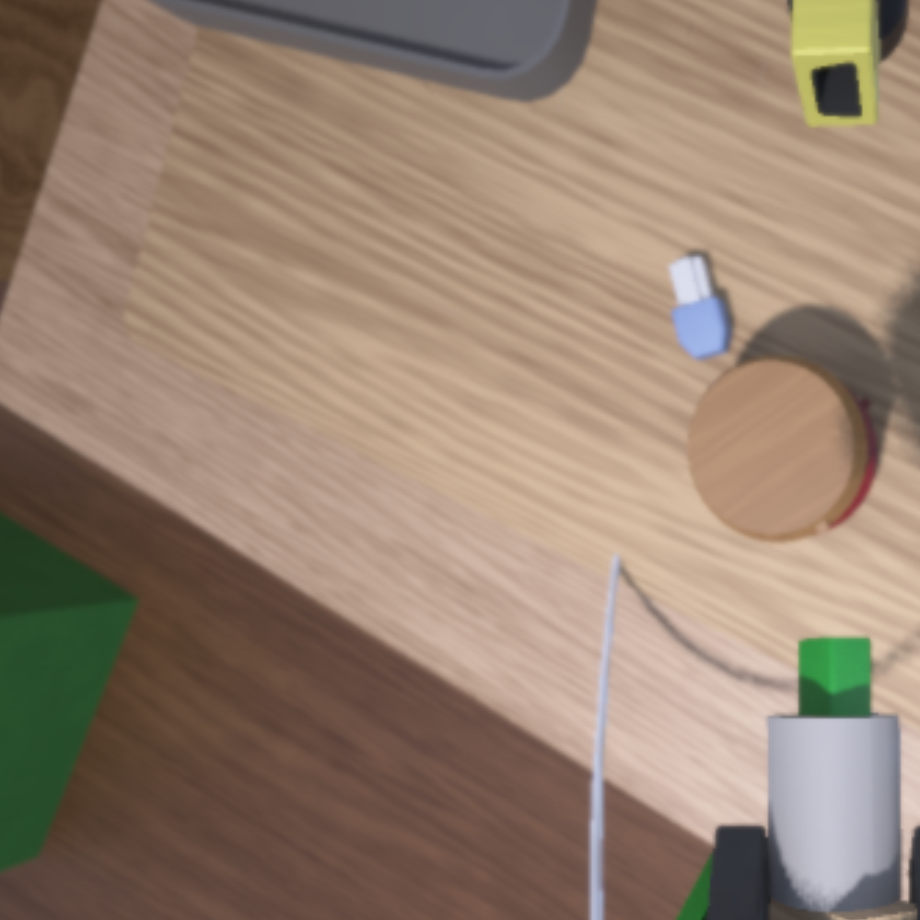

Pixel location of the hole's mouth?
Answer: (836, 91)

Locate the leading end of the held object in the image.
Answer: (831, 638)

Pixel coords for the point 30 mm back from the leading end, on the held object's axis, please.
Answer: (834, 912)

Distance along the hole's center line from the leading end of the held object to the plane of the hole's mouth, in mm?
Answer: 62.3 mm

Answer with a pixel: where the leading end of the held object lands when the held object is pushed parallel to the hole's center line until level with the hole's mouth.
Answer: (845, 82)

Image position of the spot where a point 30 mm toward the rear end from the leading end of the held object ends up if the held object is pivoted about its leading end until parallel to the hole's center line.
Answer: (825, 912)

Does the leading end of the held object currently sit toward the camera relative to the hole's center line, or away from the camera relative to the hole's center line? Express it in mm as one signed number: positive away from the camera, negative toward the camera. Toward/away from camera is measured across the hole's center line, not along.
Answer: -1.7

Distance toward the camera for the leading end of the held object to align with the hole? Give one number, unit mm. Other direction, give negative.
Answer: -1.7

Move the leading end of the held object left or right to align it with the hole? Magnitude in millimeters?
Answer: Left, 0.9 mm

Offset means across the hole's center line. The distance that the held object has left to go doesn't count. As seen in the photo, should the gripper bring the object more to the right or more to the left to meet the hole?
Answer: It should bring it more to the left.

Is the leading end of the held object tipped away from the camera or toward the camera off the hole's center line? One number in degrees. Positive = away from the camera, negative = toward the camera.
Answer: 0

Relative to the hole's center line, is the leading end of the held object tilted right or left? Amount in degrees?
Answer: Left, 2°

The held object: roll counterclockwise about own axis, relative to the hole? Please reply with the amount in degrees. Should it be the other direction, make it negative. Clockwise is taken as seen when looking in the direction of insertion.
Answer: -37
